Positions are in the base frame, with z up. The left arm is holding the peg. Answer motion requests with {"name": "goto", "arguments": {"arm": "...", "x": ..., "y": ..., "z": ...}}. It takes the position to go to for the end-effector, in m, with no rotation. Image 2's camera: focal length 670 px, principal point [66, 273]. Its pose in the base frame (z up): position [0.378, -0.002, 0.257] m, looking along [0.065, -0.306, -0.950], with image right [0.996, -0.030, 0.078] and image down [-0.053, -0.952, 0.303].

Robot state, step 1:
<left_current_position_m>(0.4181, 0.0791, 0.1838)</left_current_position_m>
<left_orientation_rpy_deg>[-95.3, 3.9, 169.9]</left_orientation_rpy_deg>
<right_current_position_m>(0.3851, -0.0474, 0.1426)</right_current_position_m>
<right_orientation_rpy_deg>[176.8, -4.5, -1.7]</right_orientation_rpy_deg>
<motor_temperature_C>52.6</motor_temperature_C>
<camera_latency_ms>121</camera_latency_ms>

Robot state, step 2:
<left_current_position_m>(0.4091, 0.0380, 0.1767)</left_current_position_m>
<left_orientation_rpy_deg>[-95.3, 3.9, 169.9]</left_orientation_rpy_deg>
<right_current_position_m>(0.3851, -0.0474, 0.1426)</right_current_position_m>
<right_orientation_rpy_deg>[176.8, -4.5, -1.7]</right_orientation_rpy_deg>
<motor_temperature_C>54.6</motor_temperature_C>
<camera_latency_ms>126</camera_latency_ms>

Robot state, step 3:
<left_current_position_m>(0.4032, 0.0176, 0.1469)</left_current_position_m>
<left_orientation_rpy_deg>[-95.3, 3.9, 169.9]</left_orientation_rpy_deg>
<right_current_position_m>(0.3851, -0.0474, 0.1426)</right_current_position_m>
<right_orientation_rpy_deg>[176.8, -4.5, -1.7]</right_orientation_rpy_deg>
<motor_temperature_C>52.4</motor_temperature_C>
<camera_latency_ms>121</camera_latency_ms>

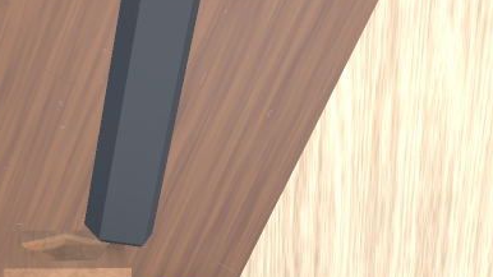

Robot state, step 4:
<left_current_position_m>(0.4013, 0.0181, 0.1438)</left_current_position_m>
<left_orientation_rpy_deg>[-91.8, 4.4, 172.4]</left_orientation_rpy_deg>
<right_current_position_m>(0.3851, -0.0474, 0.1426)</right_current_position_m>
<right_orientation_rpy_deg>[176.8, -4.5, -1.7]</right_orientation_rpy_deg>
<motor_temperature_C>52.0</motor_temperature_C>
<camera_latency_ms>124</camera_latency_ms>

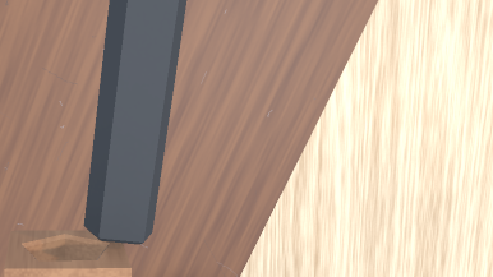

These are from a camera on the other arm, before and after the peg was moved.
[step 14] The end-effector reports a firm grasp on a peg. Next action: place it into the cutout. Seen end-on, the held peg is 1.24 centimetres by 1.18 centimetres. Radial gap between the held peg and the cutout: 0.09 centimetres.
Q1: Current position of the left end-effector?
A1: (0.4013, 0.0181, 0.1438)
